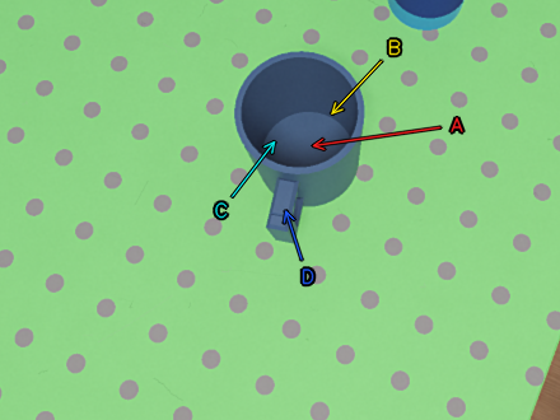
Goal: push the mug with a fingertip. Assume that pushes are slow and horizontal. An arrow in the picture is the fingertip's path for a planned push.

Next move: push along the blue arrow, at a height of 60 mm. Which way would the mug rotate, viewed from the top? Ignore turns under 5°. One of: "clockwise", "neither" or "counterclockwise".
clockwise
